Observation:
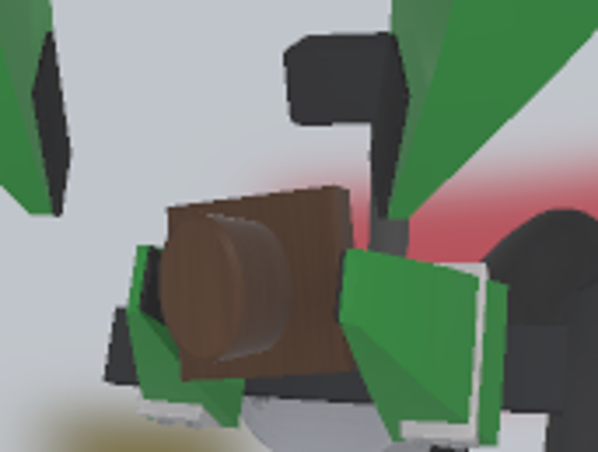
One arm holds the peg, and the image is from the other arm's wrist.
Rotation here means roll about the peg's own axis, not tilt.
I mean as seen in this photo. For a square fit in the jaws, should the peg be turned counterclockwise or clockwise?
clockwise
